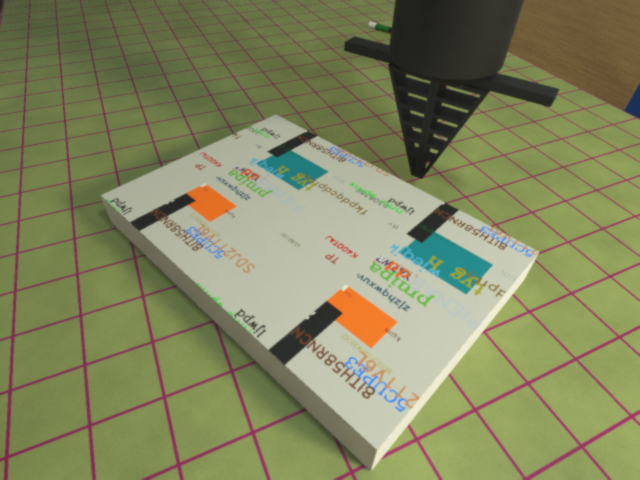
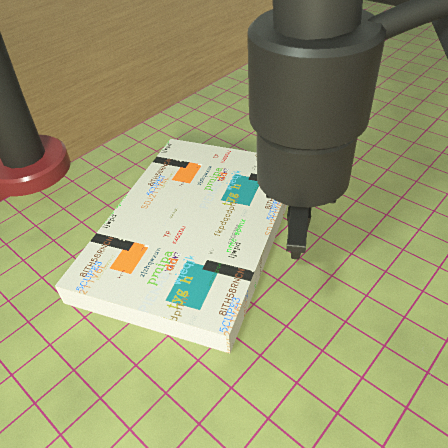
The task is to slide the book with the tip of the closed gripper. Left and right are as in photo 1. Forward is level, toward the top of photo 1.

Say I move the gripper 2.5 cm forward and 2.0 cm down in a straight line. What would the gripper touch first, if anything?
The table
